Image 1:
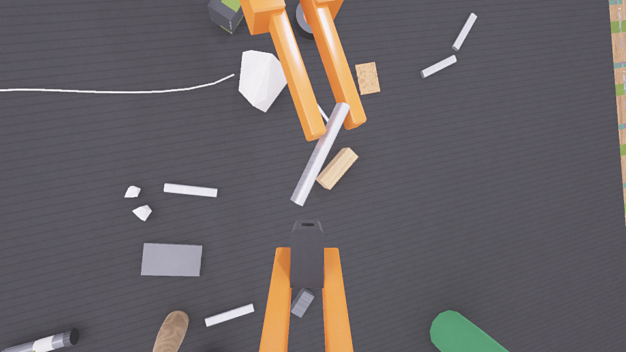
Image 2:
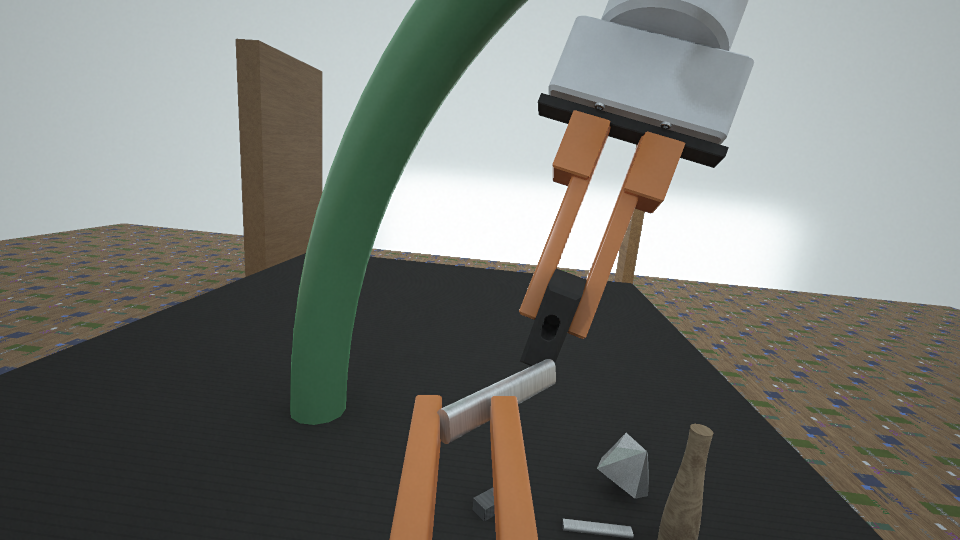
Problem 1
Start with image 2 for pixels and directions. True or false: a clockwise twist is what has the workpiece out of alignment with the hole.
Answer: False
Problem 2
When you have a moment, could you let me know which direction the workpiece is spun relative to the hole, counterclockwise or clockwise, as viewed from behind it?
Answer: Counterclockwise
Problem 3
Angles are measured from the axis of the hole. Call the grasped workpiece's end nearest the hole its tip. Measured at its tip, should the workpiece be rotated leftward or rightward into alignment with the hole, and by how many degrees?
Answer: Leftward, 25°
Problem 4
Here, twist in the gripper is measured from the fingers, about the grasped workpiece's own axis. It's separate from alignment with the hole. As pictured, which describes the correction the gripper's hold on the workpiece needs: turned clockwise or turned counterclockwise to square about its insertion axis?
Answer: It needs to be turned clockwise.
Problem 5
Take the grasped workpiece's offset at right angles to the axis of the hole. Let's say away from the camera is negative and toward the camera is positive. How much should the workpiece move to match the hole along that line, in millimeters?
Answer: +15 mm
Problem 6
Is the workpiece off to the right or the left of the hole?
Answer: It's off to the right.
